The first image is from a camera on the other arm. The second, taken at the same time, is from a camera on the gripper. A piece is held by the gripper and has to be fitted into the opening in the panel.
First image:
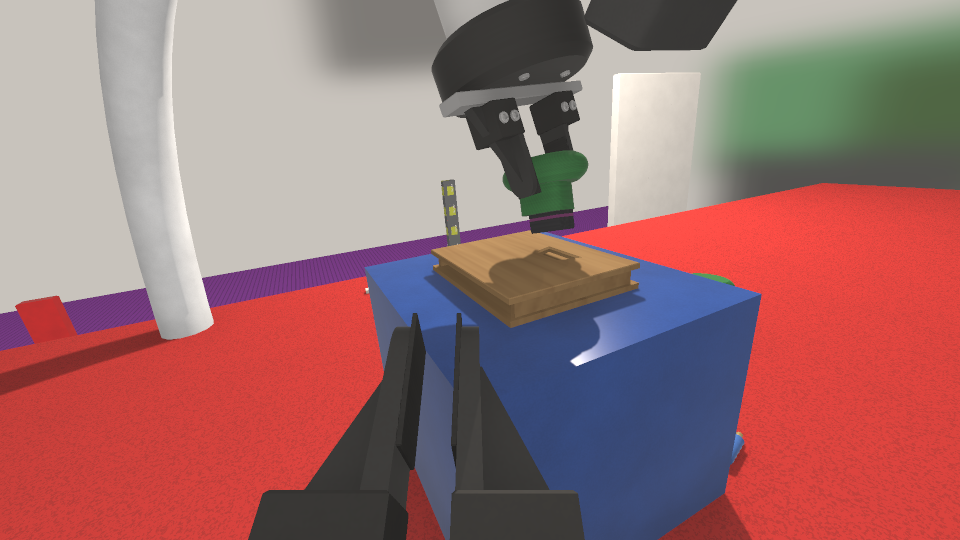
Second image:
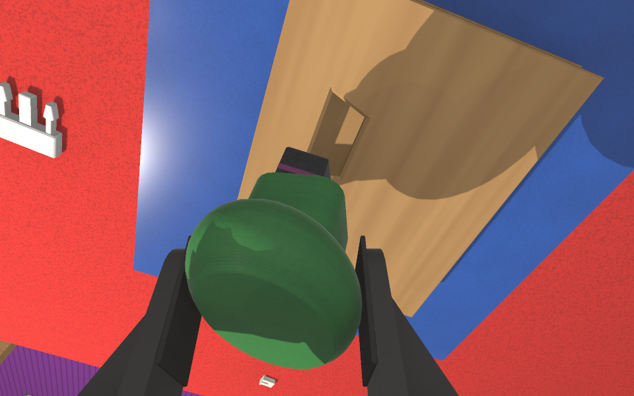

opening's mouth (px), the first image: (555, 253)
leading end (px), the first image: (550, 231)
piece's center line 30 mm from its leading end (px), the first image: (543, 176)
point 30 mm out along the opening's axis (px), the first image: (555, 197)
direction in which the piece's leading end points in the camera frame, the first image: [0.13, 0.99, 0.08]
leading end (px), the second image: (313, 184)
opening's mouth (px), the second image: (333, 144)
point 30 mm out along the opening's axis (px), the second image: (326, 209)
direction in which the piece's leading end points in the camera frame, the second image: [0.22, -0.72, 0.66]
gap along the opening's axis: 11 mm
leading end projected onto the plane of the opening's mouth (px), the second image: (317, 164)
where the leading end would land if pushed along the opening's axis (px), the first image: (550, 249)
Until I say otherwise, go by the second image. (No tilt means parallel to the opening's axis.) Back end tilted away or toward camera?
away
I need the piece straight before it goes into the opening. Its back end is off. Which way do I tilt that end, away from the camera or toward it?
Toward the camera.
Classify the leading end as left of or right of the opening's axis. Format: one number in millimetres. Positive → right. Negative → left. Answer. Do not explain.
-4
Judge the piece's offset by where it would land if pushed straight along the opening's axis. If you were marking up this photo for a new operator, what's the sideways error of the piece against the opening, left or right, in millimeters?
Left, 4 mm
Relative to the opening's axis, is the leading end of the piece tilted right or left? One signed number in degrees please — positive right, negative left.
+6
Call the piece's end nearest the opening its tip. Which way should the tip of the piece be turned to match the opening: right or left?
Left
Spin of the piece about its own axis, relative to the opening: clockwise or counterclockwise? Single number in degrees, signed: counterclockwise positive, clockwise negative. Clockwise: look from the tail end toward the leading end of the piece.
+23
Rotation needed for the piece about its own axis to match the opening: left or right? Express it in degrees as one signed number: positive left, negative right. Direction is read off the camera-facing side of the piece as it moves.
-23
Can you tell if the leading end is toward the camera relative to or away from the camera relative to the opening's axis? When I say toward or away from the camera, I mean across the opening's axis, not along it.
away
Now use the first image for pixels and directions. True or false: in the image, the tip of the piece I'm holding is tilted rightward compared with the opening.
True
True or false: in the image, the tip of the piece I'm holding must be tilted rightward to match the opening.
False
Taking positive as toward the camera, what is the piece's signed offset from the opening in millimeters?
-7 mm
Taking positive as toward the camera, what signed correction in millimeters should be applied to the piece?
+7 mm
